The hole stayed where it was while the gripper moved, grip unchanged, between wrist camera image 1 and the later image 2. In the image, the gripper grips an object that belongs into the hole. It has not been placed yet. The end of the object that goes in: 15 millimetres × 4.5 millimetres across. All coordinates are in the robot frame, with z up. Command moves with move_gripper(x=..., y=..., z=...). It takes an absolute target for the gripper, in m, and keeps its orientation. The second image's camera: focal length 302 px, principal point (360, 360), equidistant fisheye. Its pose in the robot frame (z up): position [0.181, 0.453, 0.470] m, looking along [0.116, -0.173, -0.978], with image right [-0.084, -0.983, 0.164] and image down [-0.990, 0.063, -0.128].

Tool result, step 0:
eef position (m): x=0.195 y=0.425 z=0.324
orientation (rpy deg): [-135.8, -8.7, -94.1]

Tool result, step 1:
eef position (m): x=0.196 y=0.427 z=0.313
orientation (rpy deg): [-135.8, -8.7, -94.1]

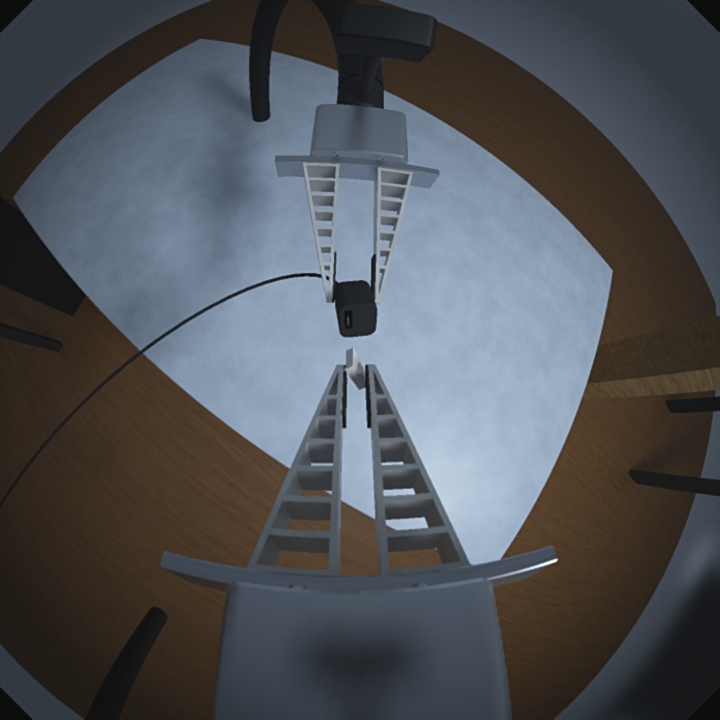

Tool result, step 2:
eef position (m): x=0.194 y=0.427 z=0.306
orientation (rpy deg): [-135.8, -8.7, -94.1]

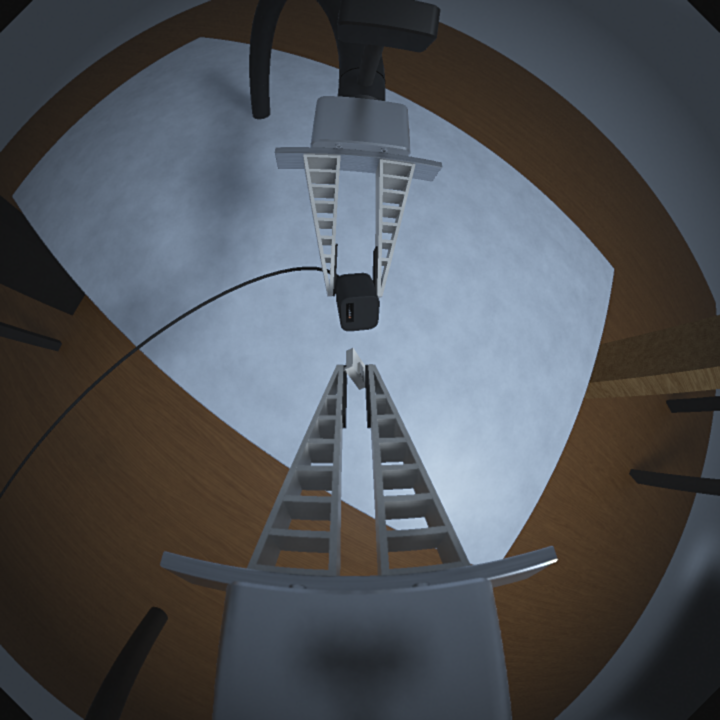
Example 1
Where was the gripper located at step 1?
x=0.196 y=0.427 z=0.313
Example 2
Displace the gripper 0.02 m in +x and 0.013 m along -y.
move_gripper(x=0.214, y=0.414, z=0.306)
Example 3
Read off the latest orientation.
[-135.8, -8.7, -94.1]
